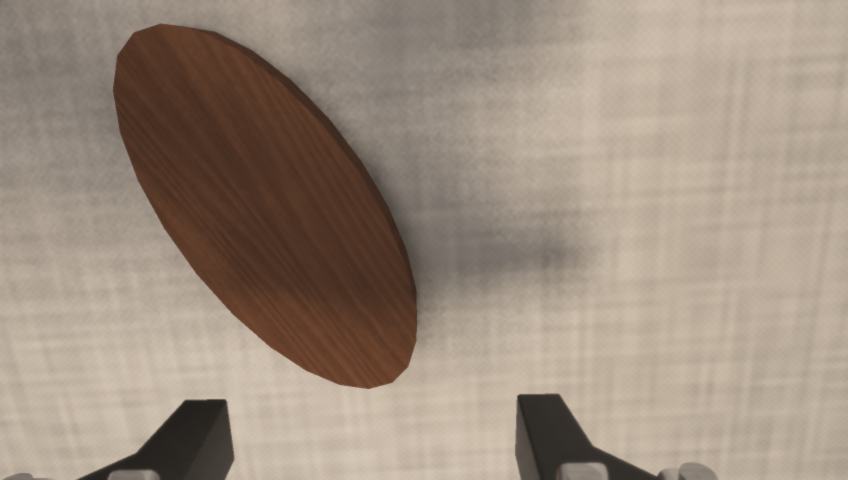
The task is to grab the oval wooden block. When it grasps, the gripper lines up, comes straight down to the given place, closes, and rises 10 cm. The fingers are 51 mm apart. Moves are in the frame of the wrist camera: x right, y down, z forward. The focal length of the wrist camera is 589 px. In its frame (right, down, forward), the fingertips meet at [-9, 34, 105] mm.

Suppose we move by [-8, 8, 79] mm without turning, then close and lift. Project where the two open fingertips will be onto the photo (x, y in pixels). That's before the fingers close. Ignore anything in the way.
[288, 372] and [451, 370]

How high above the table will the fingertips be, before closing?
7 mm

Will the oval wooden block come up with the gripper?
No.

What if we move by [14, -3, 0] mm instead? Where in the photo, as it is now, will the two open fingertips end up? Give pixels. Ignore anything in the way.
[307, 414] and [592, 409]

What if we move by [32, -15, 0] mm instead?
[407, 348] and [692, 343]
